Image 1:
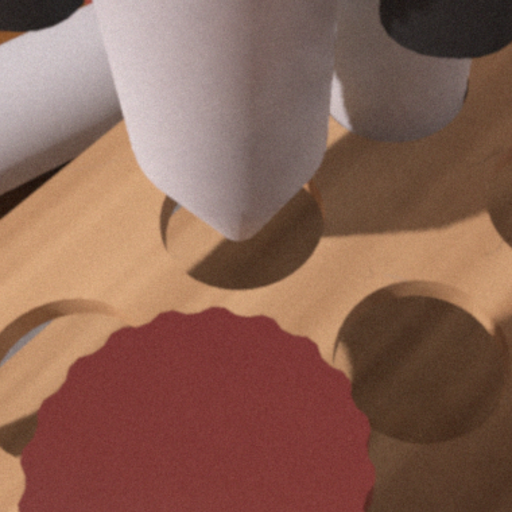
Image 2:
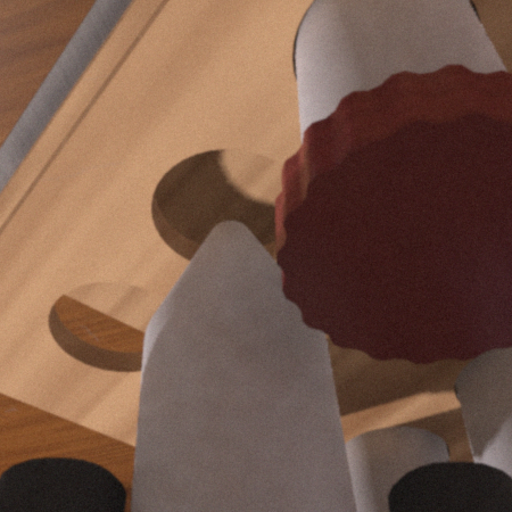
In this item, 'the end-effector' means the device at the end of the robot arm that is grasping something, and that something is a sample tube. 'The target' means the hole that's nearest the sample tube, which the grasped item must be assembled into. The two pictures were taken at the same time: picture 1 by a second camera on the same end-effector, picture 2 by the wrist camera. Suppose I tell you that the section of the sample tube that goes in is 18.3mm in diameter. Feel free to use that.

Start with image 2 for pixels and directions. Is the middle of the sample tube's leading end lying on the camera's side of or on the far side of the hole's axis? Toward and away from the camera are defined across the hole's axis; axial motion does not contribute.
Far side
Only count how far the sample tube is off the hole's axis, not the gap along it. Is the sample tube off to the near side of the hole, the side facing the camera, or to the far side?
far
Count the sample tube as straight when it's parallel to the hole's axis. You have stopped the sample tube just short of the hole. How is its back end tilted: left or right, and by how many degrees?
Right, 4°
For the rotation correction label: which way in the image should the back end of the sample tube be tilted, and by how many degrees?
Left, 4°
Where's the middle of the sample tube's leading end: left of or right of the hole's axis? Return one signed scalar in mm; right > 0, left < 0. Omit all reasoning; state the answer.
0.1
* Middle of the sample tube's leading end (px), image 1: (238, 223)
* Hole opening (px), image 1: (242, 217)
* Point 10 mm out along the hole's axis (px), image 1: (231, 164)
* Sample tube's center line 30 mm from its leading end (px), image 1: (220, 19)
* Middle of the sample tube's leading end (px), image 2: (230, 234)
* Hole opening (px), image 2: (230, 214)
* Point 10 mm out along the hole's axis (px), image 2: (226, 273)
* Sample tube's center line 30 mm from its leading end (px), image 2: (241, 466)
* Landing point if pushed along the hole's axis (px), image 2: (230, 225)
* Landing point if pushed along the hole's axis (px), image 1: (240, 230)
